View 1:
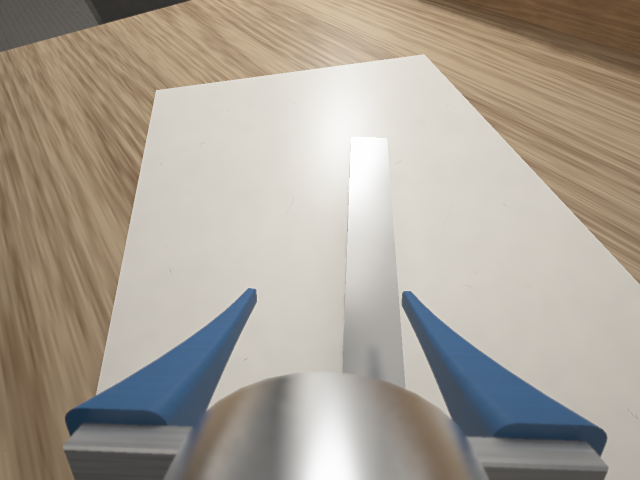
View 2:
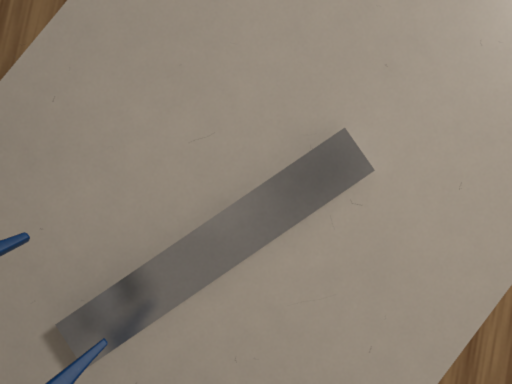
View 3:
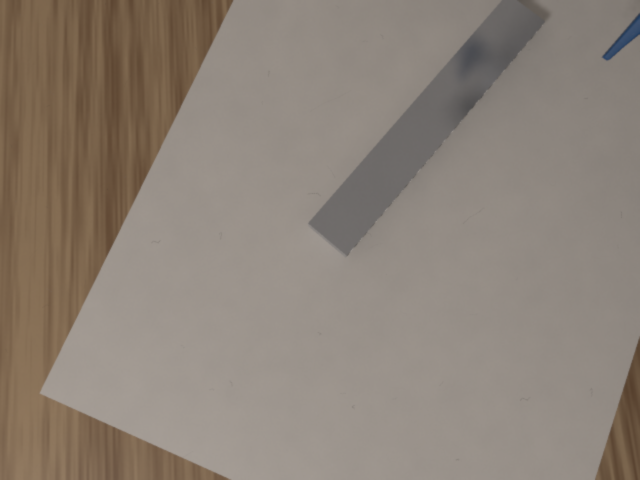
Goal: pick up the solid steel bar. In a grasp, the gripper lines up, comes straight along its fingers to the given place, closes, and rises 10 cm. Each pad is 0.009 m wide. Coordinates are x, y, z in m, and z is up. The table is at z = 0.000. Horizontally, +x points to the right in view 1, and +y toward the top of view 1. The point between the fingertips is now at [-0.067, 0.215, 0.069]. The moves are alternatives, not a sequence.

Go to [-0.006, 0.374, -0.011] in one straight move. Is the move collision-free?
No.

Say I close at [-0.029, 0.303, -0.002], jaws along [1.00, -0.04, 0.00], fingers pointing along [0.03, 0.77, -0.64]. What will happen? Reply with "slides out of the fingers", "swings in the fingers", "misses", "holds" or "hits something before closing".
hits something before closing

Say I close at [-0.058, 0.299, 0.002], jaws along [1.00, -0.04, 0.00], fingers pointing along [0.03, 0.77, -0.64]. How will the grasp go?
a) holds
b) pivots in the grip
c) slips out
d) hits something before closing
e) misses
d
